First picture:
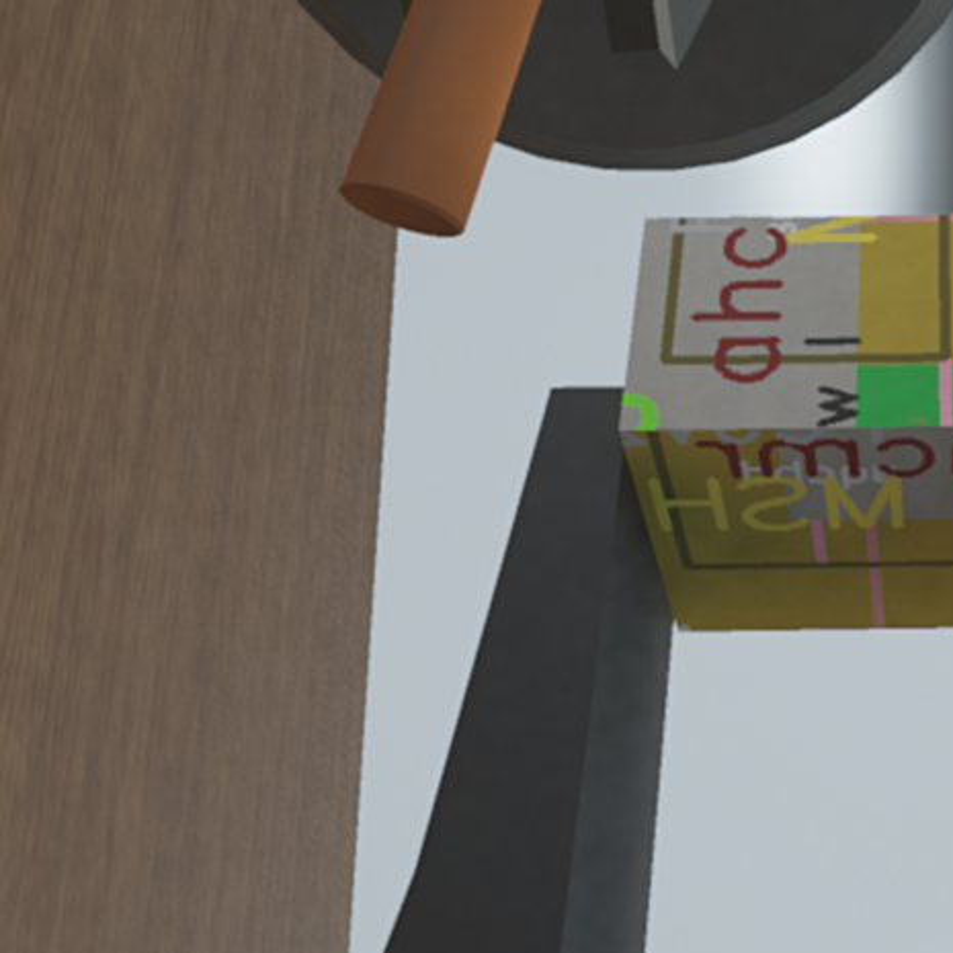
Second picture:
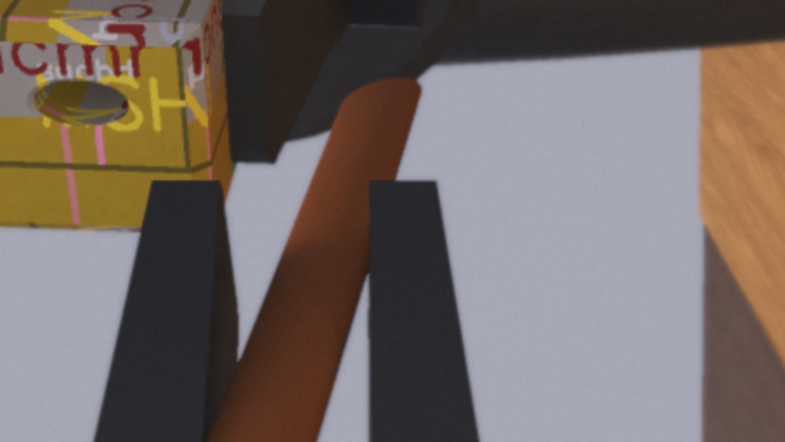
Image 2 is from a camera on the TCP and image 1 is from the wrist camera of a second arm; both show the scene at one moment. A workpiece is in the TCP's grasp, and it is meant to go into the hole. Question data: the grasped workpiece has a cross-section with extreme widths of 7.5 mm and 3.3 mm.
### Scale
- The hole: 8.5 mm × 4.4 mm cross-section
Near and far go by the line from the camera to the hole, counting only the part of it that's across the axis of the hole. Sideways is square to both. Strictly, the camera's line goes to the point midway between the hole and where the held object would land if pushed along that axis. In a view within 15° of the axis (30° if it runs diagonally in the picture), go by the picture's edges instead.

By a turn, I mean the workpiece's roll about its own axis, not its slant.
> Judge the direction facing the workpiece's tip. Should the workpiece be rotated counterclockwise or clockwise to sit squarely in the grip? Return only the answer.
counterclockwise
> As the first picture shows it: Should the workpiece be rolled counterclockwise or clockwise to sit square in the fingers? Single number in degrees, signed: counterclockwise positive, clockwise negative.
24
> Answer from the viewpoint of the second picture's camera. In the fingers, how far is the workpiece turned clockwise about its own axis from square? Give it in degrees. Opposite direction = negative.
-24
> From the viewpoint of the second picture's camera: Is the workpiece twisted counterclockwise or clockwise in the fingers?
counterclockwise
